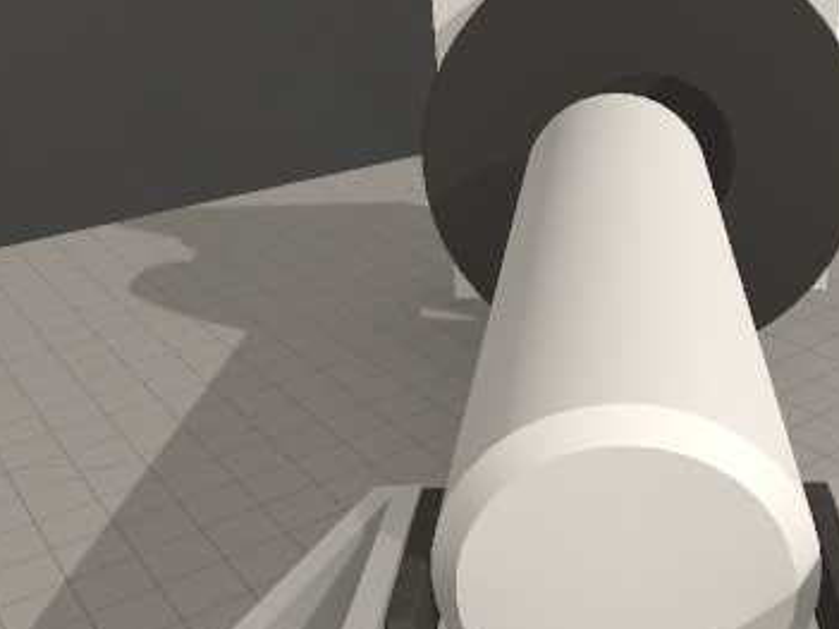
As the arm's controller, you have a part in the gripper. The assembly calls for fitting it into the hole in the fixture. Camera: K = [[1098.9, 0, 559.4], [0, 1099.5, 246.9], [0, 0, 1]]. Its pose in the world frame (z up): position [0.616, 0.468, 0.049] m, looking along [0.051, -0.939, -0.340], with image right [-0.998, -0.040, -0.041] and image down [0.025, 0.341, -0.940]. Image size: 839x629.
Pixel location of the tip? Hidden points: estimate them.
(615, 178)

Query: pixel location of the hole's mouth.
(646, 160)

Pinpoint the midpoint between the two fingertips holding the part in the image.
(623, 519)

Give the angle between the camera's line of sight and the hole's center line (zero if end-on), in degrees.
16 degrees

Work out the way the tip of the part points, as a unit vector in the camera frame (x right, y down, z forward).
[0.04, -0.35, 0.94]

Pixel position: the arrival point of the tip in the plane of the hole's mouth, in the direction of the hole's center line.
(615, 166)

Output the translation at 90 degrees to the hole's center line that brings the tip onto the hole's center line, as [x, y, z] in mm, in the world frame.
[-5.0, 0.0, 0.9]

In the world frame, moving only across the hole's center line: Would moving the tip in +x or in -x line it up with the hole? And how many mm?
-x, 5 mm

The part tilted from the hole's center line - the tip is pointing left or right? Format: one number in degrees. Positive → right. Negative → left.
0

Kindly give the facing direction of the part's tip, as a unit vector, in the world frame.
[0.00, -1.00, 0.00]
